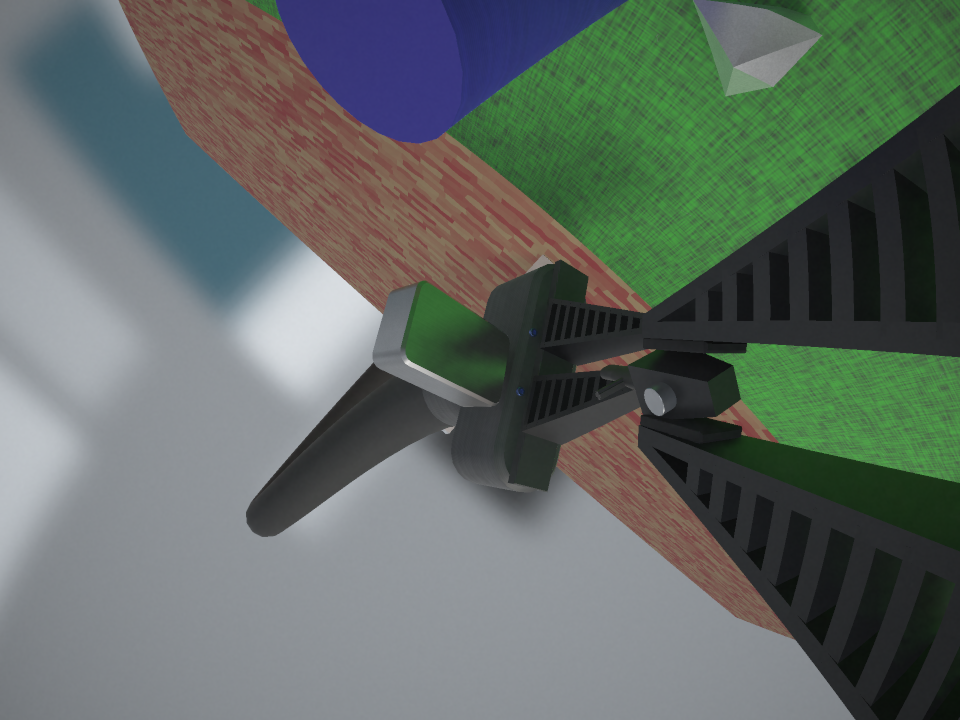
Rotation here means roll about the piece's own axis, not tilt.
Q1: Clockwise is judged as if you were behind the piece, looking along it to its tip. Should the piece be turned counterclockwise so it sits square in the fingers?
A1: no
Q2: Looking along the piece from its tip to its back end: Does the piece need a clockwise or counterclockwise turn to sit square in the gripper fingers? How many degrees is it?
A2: counterclockwise, 23 degrees
